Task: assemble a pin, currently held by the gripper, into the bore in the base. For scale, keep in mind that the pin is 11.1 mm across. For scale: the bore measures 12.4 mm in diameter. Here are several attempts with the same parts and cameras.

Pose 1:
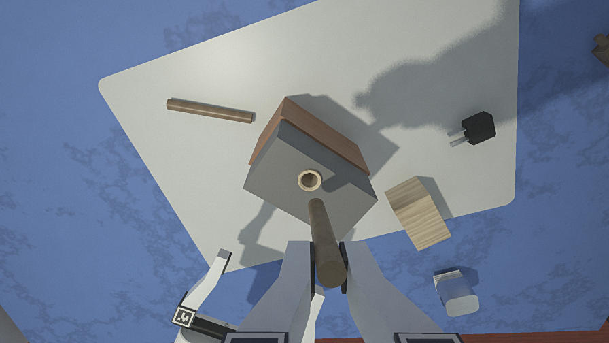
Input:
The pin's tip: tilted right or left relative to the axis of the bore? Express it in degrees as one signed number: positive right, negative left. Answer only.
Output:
-3

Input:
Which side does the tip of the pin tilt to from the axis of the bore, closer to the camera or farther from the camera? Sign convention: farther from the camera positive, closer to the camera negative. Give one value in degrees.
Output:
17

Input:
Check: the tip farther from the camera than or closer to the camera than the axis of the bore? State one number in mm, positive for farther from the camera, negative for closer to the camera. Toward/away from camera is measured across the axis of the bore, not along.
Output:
6.2

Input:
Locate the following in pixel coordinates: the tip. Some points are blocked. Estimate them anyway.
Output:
x=315, y=206

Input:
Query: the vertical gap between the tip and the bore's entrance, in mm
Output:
23.6

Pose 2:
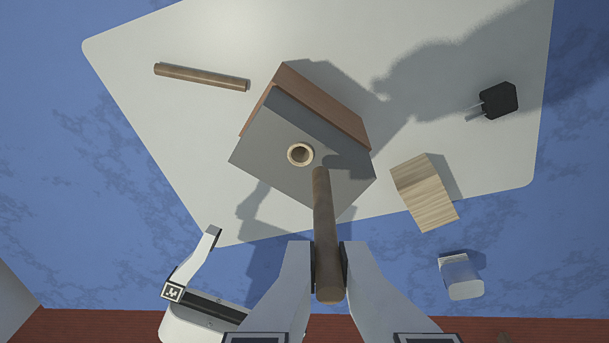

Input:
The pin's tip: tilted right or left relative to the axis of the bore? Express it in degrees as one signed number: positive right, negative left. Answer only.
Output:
-2

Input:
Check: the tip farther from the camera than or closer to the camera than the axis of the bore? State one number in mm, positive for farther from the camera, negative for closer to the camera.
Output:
5.5

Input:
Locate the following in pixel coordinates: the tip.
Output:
x=320, y=173

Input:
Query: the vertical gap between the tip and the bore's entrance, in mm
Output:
12.1

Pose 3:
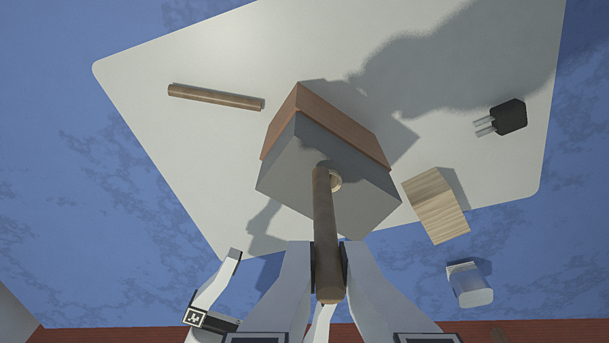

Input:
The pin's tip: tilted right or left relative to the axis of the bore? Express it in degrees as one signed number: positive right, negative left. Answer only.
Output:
0

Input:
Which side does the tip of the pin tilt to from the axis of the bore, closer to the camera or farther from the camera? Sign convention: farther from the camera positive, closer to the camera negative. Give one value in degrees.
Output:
0

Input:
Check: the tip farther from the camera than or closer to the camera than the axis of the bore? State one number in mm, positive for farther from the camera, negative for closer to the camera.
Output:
-10.7

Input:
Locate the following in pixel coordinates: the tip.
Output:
x=320, y=173

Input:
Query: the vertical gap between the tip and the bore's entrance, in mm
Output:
4.3

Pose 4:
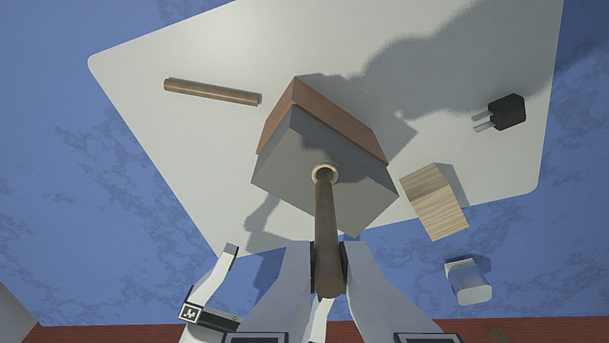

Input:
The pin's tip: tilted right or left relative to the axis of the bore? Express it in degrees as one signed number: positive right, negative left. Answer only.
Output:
1

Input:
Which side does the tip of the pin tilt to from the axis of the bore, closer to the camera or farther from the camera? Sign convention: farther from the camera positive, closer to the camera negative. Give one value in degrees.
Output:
9

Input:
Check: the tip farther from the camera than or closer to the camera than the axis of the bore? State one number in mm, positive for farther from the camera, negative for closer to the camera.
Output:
4.5

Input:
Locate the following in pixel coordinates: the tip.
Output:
x=323, y=186

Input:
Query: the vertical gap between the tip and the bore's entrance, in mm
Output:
5.3

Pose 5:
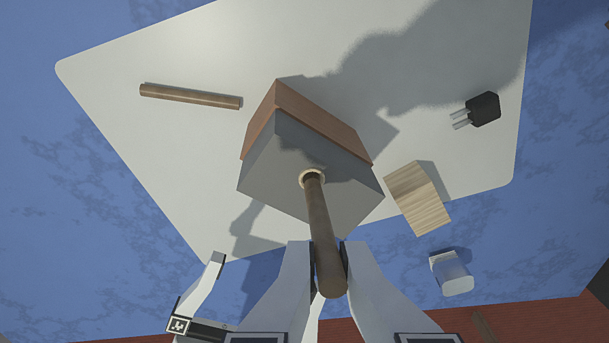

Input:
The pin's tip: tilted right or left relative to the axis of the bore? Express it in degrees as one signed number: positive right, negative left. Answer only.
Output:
-1

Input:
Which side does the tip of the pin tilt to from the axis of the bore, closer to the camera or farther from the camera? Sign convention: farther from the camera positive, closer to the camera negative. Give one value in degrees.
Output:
9

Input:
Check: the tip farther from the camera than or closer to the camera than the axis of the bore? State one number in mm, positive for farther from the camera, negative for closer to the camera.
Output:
2.0

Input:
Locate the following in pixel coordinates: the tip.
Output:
x=312, y=185

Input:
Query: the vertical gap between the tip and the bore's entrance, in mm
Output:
3.0

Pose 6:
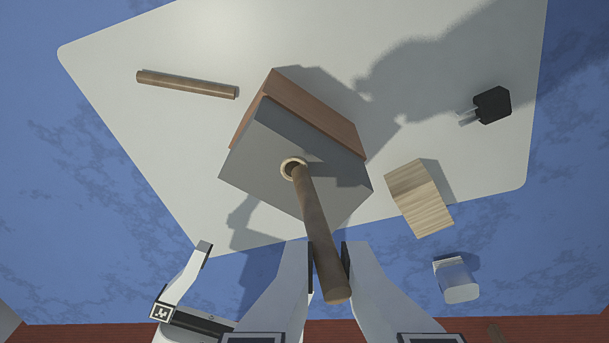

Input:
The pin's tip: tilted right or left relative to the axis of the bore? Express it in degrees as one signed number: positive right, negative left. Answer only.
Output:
-11

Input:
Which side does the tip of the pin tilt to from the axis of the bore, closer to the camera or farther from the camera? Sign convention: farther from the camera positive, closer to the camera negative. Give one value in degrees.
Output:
0

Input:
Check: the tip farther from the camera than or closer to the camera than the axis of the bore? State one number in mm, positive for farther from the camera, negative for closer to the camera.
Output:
0.8

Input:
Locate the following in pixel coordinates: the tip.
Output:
x=299, y=172

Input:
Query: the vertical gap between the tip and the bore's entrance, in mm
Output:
1.2

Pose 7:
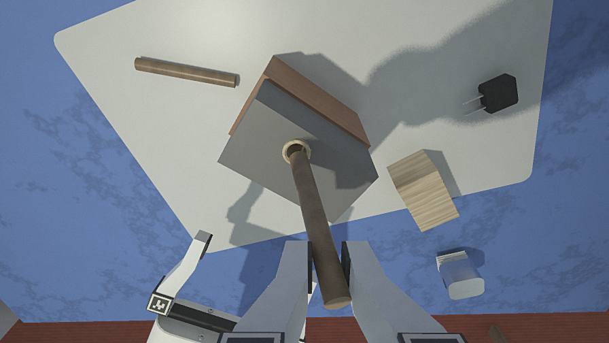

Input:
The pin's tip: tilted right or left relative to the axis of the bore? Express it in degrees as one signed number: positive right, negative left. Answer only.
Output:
-12

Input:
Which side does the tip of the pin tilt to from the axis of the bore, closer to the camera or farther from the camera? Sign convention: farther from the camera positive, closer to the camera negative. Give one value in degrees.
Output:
-12

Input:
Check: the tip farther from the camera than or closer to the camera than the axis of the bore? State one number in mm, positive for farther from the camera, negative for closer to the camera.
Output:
1.0

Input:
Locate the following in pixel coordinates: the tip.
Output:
x=298, y=158

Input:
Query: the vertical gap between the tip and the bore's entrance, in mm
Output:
3.8

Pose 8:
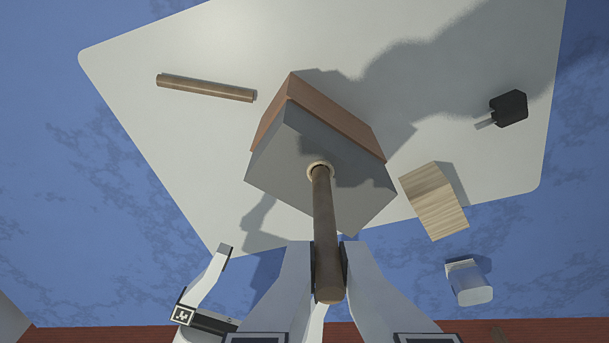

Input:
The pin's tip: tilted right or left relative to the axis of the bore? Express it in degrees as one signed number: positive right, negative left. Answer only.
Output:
0

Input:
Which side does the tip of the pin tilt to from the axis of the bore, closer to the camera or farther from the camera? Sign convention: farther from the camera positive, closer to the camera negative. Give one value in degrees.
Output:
0

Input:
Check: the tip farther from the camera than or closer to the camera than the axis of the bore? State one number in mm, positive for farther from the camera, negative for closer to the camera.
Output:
0.0

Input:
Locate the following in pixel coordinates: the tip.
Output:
x=320, y=173

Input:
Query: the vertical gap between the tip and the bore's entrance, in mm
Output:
0.1
